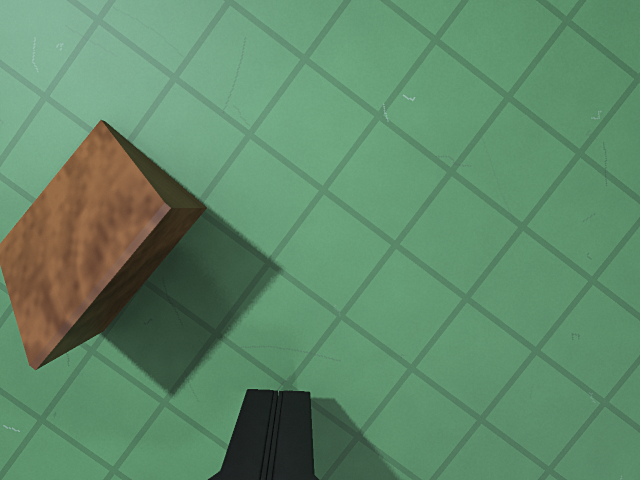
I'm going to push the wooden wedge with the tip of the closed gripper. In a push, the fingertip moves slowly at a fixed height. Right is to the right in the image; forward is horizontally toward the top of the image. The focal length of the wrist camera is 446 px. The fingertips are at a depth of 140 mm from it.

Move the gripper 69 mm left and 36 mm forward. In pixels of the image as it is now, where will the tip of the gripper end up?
[52, 289]

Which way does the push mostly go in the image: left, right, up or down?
left

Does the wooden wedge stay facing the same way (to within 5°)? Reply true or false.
false

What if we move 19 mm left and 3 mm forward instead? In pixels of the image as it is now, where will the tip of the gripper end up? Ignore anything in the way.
[217, 395]

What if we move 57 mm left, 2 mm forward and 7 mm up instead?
[84, 408]

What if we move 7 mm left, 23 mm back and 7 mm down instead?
[258, 459]

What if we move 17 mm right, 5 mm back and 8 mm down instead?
[332, 406]
